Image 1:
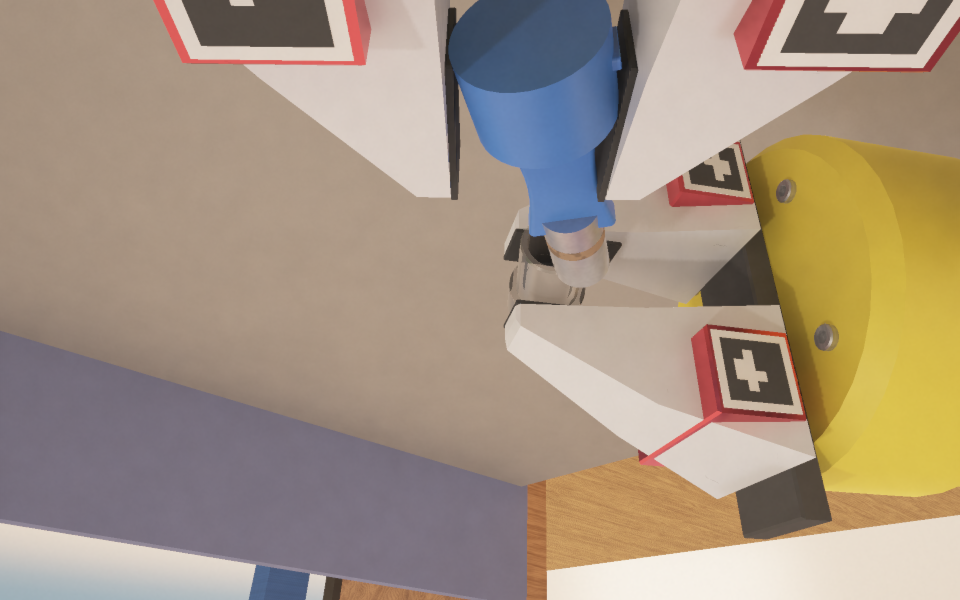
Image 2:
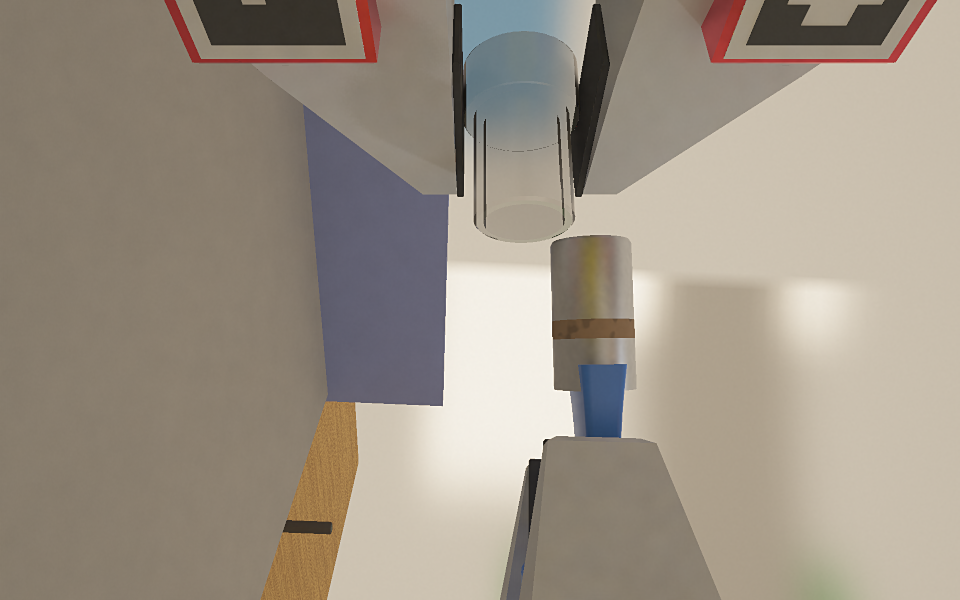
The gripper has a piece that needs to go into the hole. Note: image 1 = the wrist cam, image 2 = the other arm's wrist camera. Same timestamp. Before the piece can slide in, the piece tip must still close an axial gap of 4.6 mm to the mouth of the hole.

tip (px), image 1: (582, 265)
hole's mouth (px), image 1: (554, 243)
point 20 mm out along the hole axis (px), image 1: (567, 175)
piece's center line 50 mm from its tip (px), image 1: (529, 42)
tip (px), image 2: (590, 241)
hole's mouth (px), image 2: (524, 223)
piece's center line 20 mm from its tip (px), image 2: (595, 407)
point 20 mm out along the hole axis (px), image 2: (528, 373)
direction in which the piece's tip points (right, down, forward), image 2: [-0.02, -1.00, 0.08]
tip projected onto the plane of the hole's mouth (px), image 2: (588, 208)
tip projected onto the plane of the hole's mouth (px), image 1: (578, 278)

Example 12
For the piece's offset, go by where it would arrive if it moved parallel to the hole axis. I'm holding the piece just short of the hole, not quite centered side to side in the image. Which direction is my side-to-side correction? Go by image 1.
Leftward.

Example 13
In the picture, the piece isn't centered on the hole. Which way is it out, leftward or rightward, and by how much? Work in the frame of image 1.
Rightward, 5.8 mm

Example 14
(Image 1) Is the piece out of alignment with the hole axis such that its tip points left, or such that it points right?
right

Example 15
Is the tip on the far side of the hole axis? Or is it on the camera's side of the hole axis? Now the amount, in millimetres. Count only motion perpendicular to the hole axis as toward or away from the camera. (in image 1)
camera's side, 6.5 mm

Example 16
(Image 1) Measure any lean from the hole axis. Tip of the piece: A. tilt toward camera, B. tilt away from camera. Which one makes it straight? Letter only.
A
